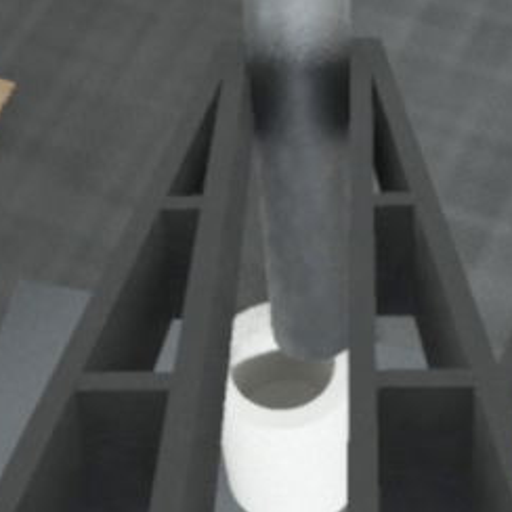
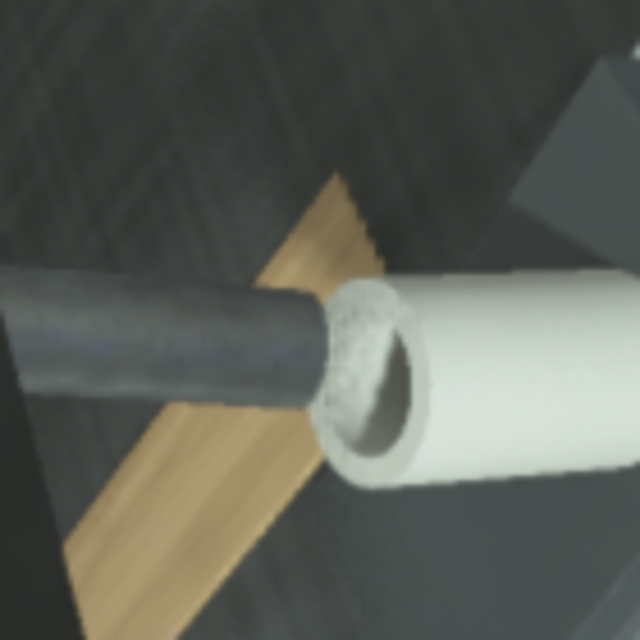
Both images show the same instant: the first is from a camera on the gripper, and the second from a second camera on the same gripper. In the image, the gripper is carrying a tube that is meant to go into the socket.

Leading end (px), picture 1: [314, 328]
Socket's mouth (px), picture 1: [282, 364]
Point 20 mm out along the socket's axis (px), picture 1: [270, 259]
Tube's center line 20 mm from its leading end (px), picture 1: [306, 185]
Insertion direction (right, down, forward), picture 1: [0.04, 0.54, 0.84]
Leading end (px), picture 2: [301, 350]
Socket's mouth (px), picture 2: [366, 383]
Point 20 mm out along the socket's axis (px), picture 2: [142, 396]
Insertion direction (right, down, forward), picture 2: [0.84, -0.07, 0.54]
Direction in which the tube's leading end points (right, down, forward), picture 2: [0.91, 0.04, 0.42]
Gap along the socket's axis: 7.7 mm
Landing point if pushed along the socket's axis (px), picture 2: [385, 345]
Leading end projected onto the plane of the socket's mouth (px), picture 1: [317, 366]
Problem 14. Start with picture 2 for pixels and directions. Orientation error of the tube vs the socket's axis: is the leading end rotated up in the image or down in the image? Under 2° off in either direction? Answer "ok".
Down
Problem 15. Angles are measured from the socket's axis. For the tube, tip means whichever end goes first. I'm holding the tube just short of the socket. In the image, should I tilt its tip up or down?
Up
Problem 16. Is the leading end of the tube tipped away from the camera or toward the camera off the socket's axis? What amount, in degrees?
Toward, 8°
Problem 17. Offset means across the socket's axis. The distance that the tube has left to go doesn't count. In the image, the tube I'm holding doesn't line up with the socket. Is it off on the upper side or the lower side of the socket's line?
upper
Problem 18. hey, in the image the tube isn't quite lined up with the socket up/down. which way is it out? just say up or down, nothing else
up
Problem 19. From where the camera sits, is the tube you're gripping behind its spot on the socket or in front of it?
In front
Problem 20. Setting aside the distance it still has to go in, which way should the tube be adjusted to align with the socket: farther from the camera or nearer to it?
Farther
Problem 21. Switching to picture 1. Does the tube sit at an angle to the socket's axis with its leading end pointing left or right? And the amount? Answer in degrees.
Left, 1°
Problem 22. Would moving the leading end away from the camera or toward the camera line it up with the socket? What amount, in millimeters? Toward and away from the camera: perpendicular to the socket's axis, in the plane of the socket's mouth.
Away, 0.7 mm
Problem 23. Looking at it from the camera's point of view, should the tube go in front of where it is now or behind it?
behind
